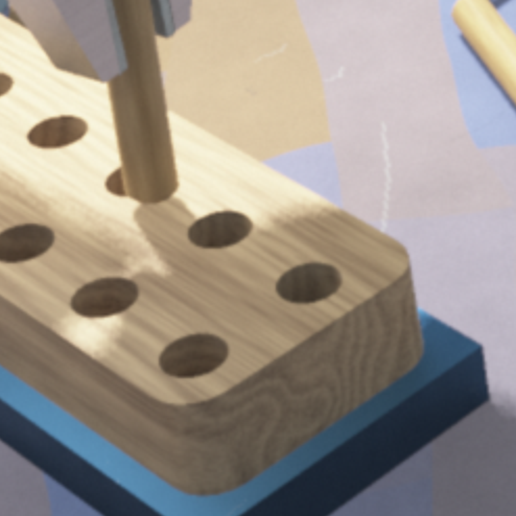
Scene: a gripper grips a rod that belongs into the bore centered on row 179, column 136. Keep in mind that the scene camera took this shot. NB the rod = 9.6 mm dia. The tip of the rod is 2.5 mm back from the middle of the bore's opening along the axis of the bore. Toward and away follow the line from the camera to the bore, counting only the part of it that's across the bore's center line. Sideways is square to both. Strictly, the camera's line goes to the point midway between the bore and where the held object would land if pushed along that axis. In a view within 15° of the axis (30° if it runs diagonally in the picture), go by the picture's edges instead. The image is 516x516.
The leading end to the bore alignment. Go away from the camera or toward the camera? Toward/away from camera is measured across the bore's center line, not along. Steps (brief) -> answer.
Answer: Leading end at [153, 193], bore at [136, 179]
Gap along the axis ≈ 2.5 mm
Pushed straight in, it lands at [155, 204]
Its miss has a component of 29.0 px toward the camera
Scale that way ≈ 3.05 px/mm
Offset = 29.0 / 3.05 = 9.5 mm
So: away
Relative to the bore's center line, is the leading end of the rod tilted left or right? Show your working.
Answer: Leading end at [153, 193]
30 mm back along its center line: [129, 51]
If it were straight, that would be at [120, 57]
The difference has a component of 10.1 px right
At about 5.96 px/mm, that's 10.1 / 5.96 = 1.7 mm
Its top leans asin(1.7 / 30) = 3° that way, so its leading end points left
So: left
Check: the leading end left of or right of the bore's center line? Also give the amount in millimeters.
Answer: 2.3 mm right
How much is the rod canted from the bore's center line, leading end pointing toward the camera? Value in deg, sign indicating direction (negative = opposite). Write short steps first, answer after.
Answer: Leading end at [153, 193]
30 mm back along its center line: [129, 51]
If it were straight, that would be at [120, 57]
The difference has a component of 4.5 px away from the camera
At about 2.95 px/mm, that's 4.5 / 2.95 = 1.5 mm
Its top leans asin(1.5 / 30) = 3° that way, so its leading end points toward the camera
So: 3
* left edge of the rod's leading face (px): [133, 197]
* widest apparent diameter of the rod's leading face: 40 px
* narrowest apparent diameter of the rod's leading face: 20 px
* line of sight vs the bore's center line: 56 deg
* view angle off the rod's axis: 58 deg
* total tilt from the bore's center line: 4 deg
